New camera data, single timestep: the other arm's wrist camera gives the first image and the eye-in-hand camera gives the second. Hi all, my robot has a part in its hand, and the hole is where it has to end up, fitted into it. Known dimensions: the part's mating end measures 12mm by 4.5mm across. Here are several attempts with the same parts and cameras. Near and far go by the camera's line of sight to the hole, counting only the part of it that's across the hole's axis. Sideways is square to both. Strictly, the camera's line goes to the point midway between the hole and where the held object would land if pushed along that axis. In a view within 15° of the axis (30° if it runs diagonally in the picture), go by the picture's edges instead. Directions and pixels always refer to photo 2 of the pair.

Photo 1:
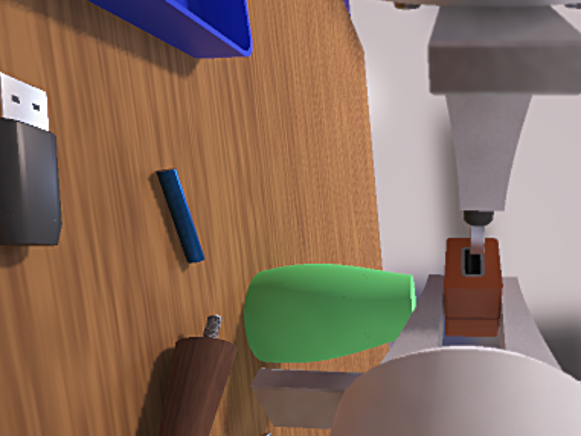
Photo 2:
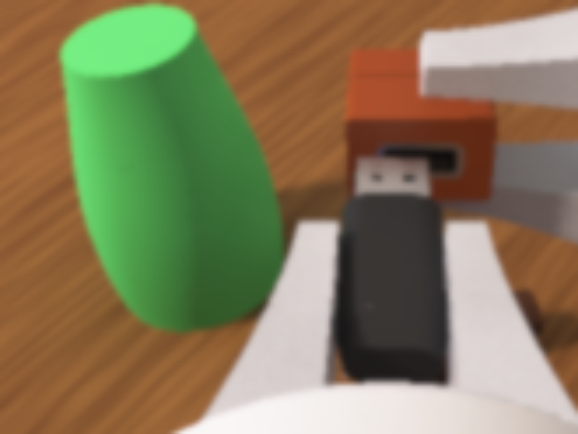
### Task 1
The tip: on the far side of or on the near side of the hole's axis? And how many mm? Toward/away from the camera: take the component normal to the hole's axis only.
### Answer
1.6 mm to the near side
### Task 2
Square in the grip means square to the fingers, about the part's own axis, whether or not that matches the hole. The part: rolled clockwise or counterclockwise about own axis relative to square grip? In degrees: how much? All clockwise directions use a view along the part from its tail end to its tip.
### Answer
2° clockwise
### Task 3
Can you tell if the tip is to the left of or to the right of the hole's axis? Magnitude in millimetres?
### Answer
4.8 mm left
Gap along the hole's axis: 3.7 mm

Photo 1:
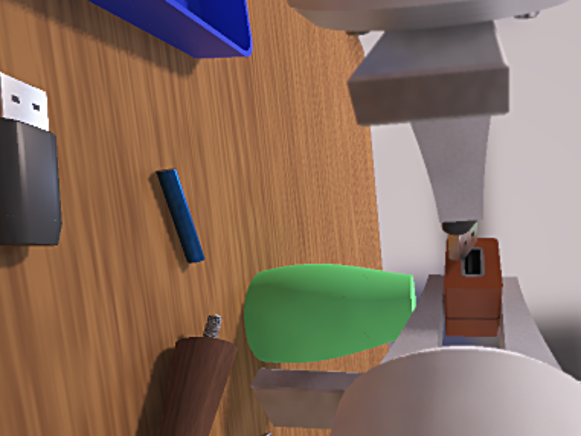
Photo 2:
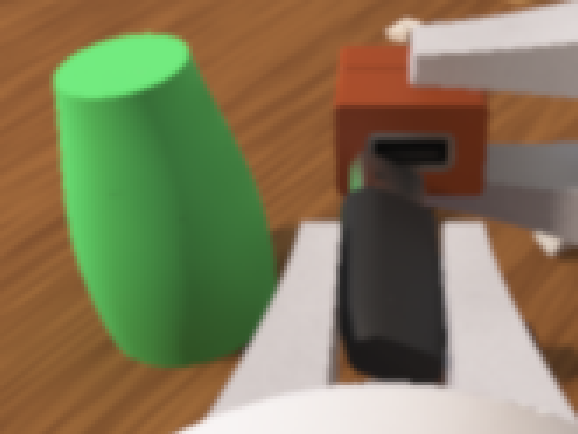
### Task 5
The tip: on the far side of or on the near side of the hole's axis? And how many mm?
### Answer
2.9 mm to the far side
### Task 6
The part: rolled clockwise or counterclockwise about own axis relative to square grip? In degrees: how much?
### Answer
28° clockwise
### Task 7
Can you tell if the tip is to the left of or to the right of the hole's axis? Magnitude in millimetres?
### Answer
4.1 mm left
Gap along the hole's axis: 1.4 mm

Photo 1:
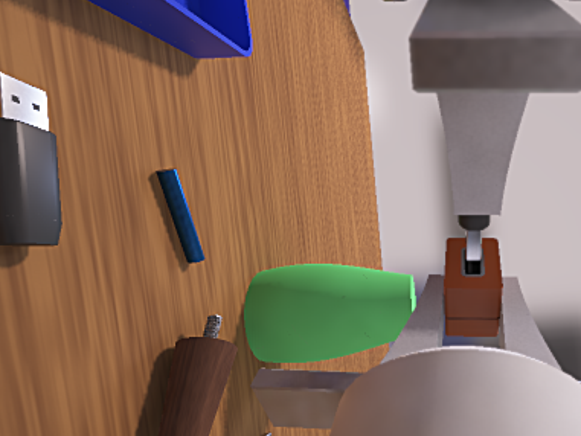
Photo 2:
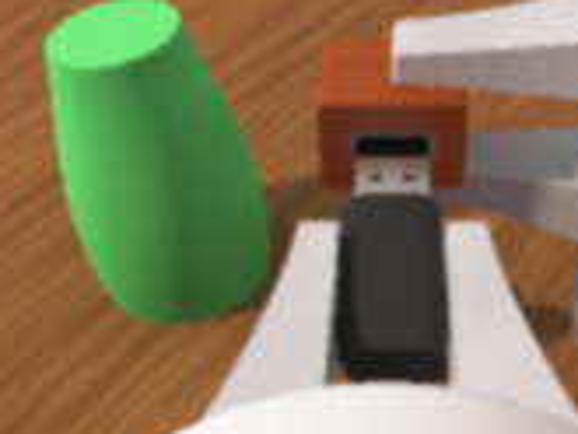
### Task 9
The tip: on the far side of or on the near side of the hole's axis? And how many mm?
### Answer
0.0 mm
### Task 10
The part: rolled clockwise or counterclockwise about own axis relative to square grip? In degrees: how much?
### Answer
0°
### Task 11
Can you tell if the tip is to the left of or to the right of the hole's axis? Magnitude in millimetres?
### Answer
0.0 mm
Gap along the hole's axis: 5.5 mm

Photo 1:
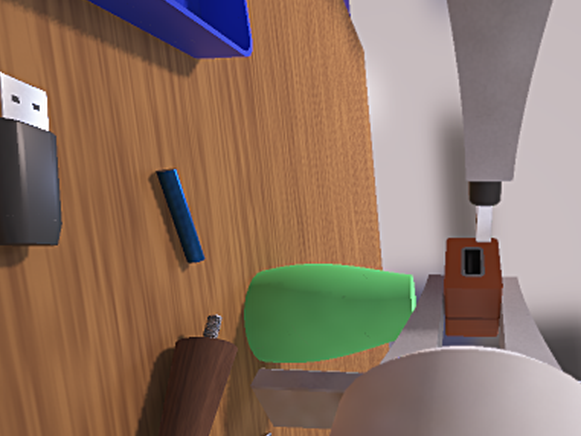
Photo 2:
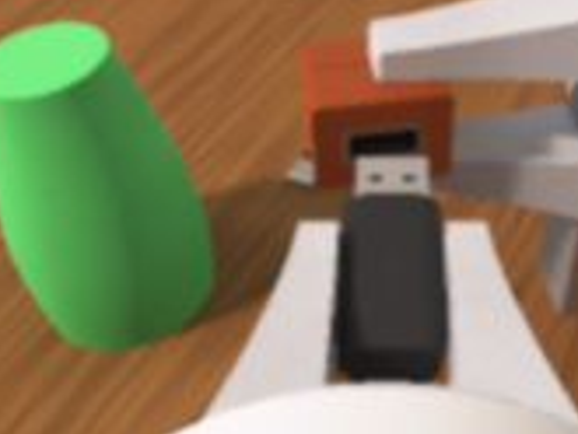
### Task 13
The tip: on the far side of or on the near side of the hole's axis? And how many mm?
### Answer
2.9 mm to the near side
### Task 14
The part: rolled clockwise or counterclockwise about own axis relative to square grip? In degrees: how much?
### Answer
0°
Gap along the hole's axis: 11.0 mm

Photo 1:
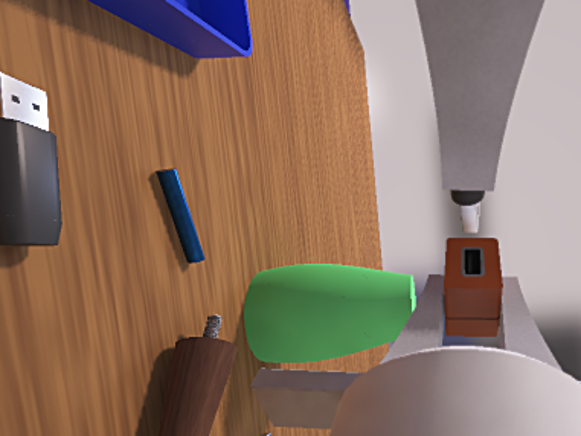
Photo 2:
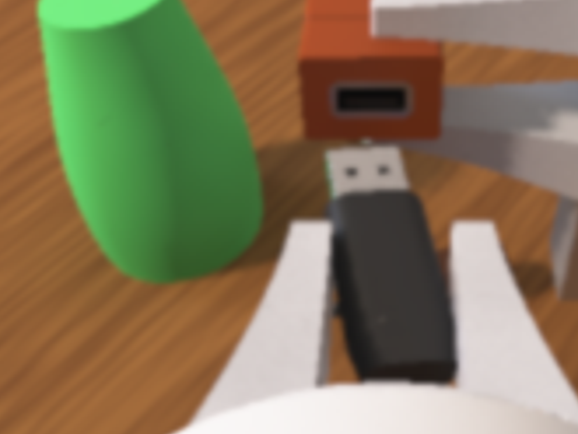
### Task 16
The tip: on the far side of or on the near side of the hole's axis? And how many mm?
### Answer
0.7 mm to the far side
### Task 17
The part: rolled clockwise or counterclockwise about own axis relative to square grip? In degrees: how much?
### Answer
5° clockwise
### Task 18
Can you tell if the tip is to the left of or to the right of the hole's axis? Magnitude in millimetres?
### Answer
1.4 mm left
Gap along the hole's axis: 15.9 mm

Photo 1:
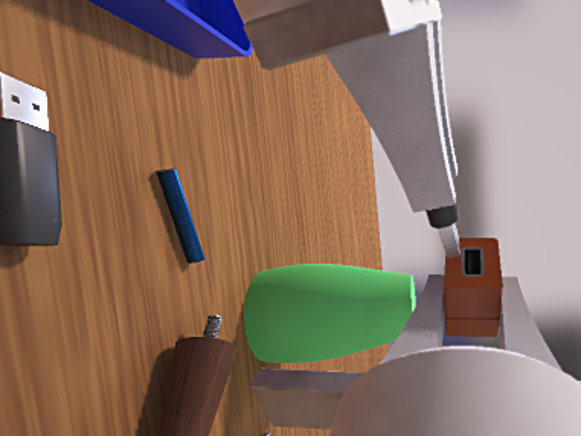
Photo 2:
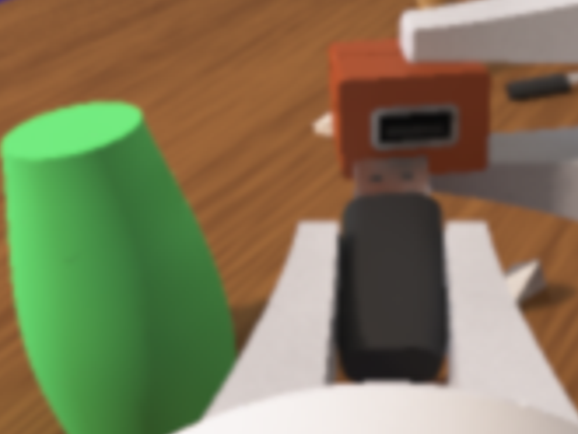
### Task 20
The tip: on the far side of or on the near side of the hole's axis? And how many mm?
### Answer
4.7 mm to the far side
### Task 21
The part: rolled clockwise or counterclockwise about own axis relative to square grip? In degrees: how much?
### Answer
5° counterclockwise
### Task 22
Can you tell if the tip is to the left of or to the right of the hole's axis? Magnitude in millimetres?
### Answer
6.1 mm left
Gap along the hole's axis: 1.9 mm
